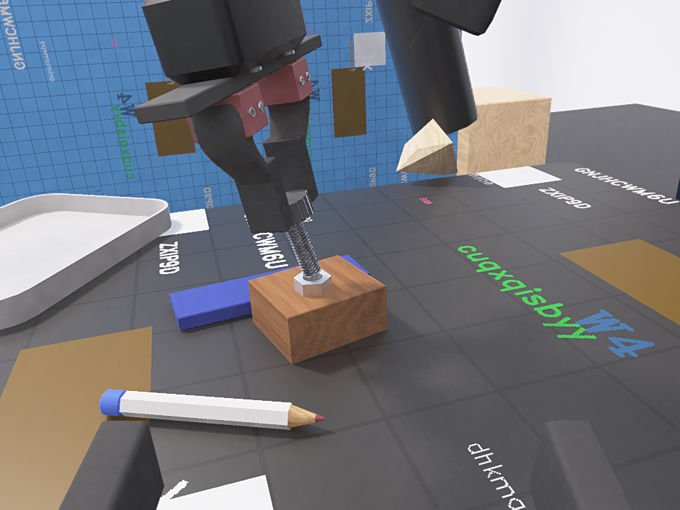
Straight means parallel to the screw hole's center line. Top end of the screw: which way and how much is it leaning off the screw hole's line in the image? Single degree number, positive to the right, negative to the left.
-15°
